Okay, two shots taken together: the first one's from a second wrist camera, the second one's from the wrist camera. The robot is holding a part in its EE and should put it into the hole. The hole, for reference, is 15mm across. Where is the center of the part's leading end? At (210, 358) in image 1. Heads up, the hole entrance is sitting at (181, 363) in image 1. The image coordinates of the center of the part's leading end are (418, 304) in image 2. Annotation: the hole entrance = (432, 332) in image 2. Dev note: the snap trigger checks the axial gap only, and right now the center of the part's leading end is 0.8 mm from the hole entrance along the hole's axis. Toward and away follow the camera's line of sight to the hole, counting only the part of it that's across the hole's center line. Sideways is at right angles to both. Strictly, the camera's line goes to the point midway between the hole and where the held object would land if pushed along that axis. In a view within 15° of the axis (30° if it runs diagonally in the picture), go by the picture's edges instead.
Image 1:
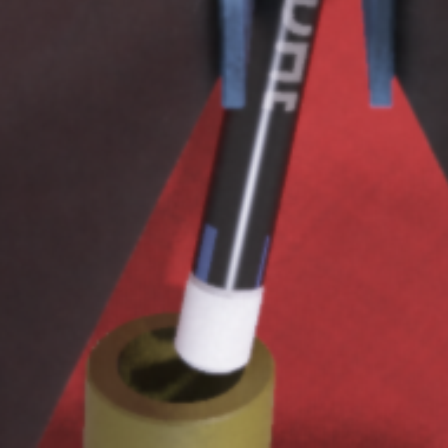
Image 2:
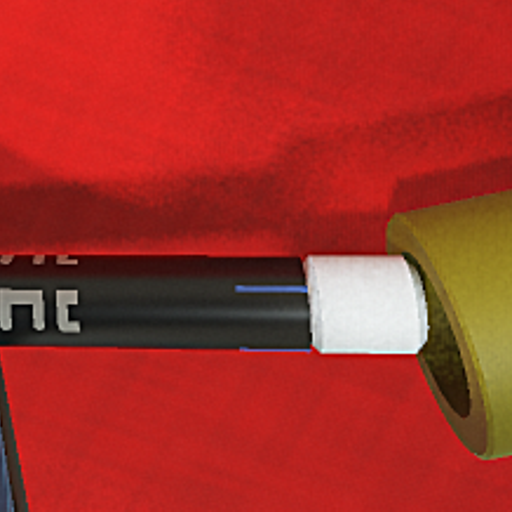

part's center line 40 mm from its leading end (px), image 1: (278, 30)
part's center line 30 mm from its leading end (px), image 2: (100, 301)
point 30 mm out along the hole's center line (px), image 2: (125, 393)
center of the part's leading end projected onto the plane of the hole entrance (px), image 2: (427, 302)
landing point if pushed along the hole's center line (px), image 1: (209, 364)
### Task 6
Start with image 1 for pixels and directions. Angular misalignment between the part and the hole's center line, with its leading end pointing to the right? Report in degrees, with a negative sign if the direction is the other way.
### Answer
-8
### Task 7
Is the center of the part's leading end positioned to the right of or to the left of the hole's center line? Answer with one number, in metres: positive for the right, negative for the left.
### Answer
0.0034
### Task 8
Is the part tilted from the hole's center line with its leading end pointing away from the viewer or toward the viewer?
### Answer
toward
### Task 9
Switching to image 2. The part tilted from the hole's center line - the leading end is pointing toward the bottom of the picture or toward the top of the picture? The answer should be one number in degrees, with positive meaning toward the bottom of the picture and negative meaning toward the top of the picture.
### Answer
12
